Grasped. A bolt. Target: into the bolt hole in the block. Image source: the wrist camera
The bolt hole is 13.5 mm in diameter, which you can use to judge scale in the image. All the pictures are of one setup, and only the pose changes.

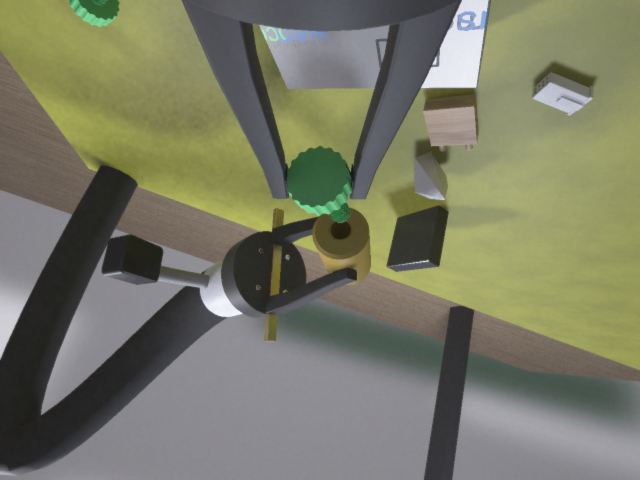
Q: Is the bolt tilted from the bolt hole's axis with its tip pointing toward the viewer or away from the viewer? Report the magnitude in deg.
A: 6 degrees away

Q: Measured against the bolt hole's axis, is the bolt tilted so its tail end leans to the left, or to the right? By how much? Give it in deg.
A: 7 degrees left

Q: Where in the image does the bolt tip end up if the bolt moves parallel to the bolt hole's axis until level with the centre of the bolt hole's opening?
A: (344, 228)

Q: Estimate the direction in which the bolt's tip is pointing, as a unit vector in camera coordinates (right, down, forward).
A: [0.25, 0.22, 0.94]

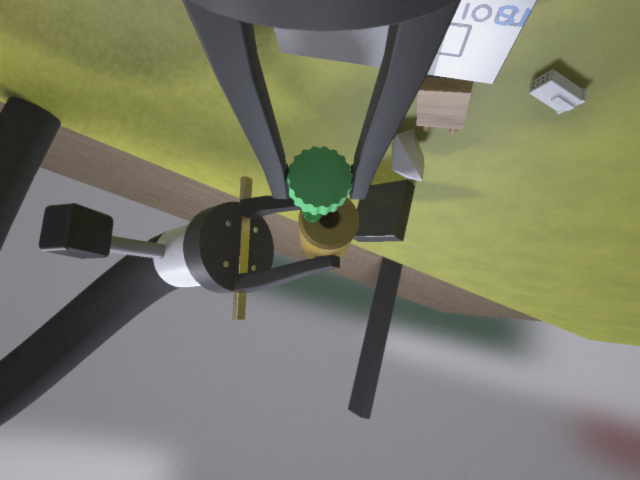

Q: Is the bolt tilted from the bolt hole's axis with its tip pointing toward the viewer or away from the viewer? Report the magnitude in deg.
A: 0 degrees

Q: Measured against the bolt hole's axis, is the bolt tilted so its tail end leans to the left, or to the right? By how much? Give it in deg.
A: 3 degrees right

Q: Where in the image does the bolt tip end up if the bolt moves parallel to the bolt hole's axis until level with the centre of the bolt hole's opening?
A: (312, 216)

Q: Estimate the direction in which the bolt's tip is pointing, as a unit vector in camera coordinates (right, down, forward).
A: [-0.08, 0.21, 0.97]

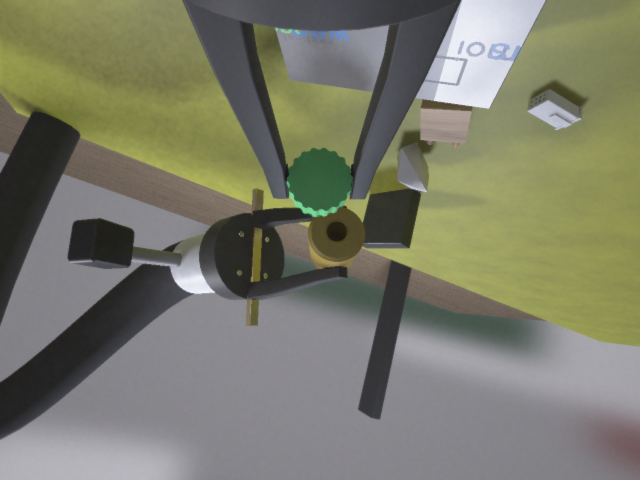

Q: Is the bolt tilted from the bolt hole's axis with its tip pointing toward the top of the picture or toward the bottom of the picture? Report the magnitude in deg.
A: 5 degrees up

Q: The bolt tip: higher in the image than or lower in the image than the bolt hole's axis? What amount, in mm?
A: 9 mm higher

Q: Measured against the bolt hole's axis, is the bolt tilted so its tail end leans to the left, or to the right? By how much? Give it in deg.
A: 2 degrees right

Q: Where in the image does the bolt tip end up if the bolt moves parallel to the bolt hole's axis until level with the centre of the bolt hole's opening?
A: (316, 217)

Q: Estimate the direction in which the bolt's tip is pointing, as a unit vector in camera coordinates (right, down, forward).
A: [-0.05, 0.13, 0.99]

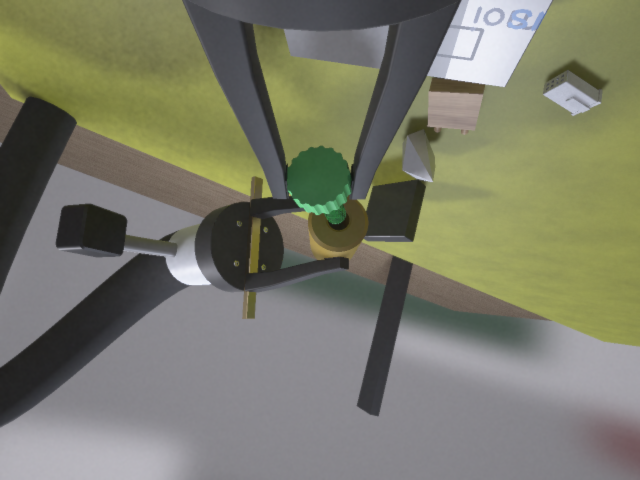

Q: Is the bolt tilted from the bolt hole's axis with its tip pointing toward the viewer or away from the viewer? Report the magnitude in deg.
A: 0 degrees

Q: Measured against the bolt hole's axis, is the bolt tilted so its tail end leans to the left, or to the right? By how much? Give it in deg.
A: 12 degrees left

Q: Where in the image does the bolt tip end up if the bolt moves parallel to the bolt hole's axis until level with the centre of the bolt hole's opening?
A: (335, 218)

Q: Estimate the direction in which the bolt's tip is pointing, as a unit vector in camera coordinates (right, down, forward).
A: [0.20, 0.24, 0.95]

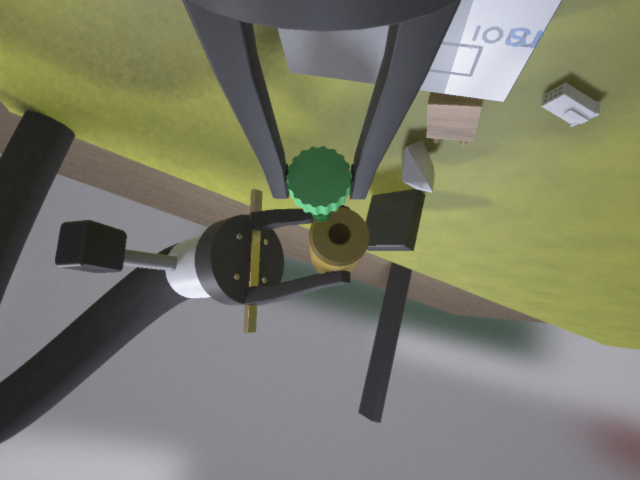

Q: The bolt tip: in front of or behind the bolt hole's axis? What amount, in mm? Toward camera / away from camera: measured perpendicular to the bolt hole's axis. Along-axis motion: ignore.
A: 8 mm behind

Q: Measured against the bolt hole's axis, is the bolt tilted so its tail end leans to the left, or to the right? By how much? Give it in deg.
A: 2 degrees left

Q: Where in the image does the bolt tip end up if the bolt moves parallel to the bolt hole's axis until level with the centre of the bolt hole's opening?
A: (321, 217)

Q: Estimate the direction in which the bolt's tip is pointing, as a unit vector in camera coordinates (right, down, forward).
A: [0.03, 0.22, 0.98]

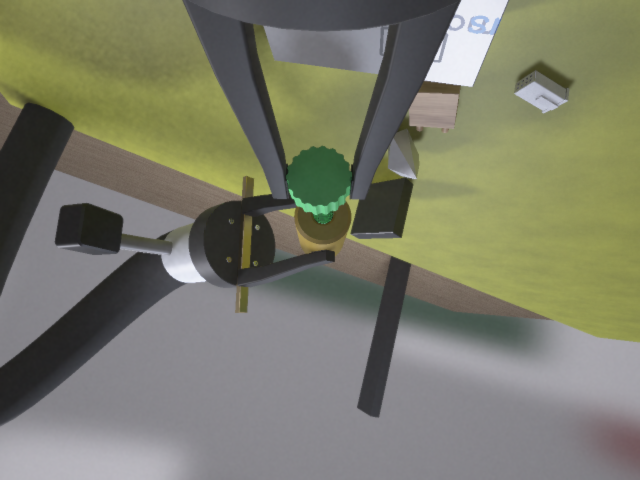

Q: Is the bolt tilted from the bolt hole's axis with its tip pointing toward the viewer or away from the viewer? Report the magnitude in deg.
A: 1 degree toward

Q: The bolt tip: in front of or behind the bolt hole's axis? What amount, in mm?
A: 6 mm in front

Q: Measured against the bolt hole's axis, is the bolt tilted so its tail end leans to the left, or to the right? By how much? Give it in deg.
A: 3 degrees left

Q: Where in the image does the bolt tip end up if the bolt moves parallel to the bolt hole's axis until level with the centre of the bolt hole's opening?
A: (323, 222)

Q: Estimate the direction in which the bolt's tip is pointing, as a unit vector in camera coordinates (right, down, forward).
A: [0.05, 0.24, 0.97]
